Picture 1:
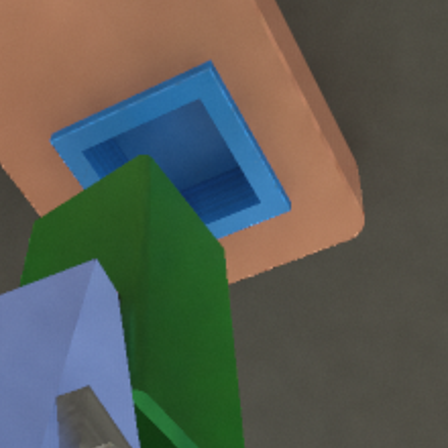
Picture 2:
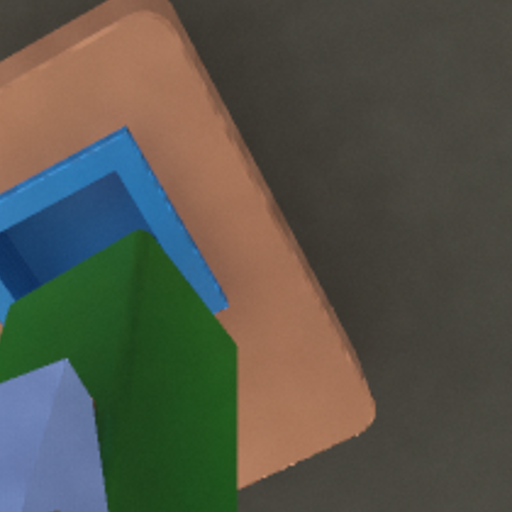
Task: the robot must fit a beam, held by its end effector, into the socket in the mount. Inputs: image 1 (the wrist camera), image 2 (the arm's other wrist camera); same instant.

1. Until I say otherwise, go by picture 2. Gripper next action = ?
Swing the beam's tail end 5° to the right and 5° nearer to the camera, pivoting on its tip. Turn it 6° clockwise, as seen from its tail end. Shift the beam 7.0 mm to the left. Then slide it straight in.

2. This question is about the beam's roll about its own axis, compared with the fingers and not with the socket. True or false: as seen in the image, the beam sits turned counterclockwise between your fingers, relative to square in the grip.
True

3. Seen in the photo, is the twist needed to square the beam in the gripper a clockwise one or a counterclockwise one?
It's a clockwise twist.
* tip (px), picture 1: [130, 240]
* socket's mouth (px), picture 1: [172, 177]
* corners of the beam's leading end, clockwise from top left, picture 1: [28, 225], [146, 150], [228, 254], [115, 320]
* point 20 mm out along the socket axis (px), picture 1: [165, 229]
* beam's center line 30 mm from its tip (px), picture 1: [125, 327]
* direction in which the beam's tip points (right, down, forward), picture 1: [-0.03, -0.56, 0.83]
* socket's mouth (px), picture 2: [86, 272]
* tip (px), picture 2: [123, 330]
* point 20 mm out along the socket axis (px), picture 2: [84, 320]
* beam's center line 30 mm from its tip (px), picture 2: [107, 439]
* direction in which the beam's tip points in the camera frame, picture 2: [0.03, -0.58, 0.81]
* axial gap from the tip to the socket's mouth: 24.1 mm
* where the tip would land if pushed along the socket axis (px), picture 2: [123, 271]
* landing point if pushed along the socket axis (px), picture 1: [142, 176]

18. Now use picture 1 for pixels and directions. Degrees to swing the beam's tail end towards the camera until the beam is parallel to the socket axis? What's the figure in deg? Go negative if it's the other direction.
-6

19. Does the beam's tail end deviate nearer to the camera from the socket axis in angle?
yes

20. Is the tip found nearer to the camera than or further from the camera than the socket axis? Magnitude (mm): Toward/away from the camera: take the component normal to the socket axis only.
further, 1.2 mm
